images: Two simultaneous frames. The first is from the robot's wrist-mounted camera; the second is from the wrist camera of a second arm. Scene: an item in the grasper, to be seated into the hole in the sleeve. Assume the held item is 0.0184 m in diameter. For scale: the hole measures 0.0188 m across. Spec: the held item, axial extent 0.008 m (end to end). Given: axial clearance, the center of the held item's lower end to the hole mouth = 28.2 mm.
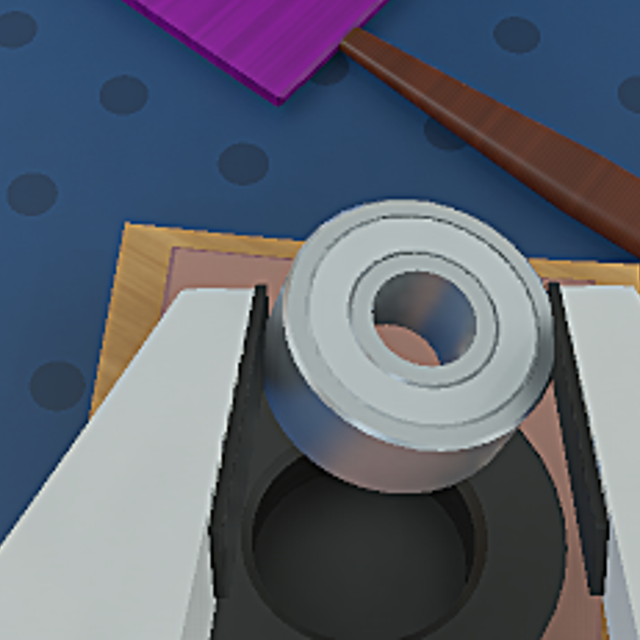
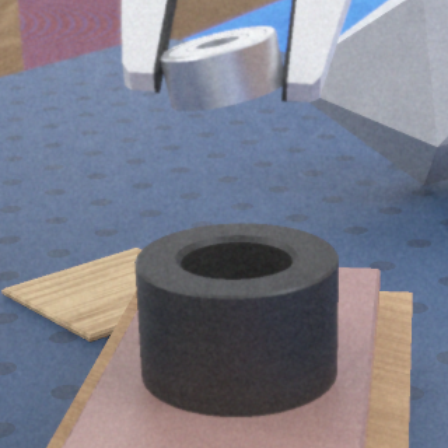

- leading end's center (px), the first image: (392, 369)
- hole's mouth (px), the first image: (364, 535)
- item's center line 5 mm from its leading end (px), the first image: (412, 338)
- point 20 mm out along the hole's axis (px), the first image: (378, 444)
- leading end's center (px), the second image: (228, 93)
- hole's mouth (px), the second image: (236, 256)
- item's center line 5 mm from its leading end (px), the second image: (221, 61)
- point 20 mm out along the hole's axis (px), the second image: (233, 140)
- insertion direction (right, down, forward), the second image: [0.04, 0.92, 0.40]
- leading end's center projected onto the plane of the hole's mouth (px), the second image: (232, 261)
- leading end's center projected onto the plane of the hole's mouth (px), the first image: (370, 512)
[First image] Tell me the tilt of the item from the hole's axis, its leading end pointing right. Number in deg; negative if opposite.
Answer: -11
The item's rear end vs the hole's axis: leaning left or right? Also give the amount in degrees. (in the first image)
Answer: 11° right
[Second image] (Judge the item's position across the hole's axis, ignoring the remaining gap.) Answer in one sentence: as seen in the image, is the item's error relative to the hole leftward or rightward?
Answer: Its error is leftward.
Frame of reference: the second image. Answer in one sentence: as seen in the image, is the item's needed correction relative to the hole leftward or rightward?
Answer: Its needed correction is rightward.
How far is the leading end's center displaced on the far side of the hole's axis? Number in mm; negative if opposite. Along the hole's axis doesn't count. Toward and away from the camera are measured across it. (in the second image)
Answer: -2.1
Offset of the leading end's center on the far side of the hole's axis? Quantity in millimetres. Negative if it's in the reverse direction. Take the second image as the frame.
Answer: -2.1
